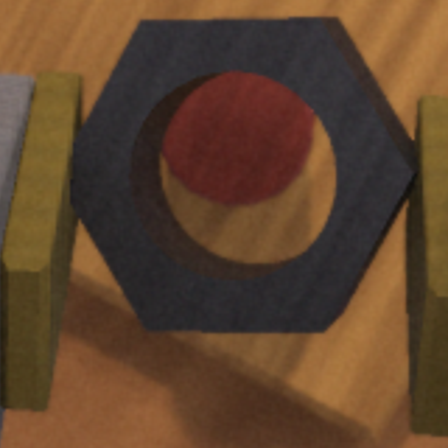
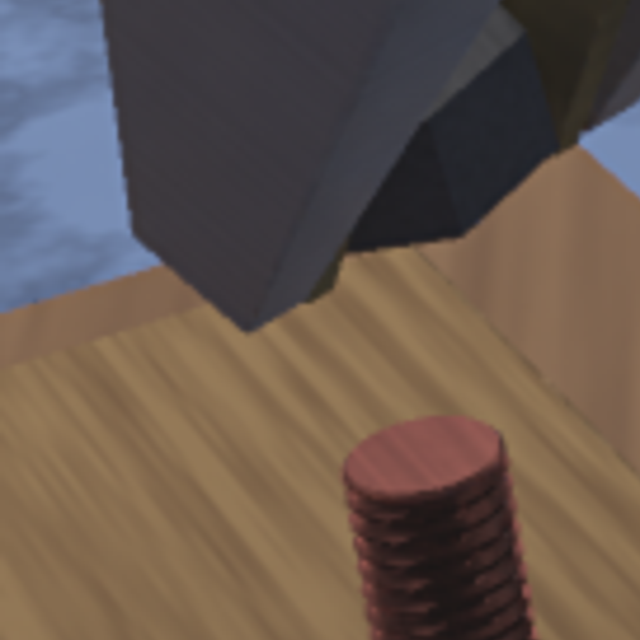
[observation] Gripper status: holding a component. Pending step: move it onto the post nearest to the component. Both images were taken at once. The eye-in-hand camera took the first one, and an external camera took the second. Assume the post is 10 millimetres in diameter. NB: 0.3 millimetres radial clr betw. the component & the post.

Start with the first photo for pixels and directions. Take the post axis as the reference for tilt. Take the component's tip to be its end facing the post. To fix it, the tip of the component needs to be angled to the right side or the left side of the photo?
It needs to be angled to the left side.
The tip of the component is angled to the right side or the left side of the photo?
It is angled to the right side.
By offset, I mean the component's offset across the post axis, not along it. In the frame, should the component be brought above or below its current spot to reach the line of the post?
Above
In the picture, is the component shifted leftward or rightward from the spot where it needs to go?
It's shifted rightward.
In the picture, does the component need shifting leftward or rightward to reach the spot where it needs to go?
It needs shifting leftward.
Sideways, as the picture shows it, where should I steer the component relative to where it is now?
Further left
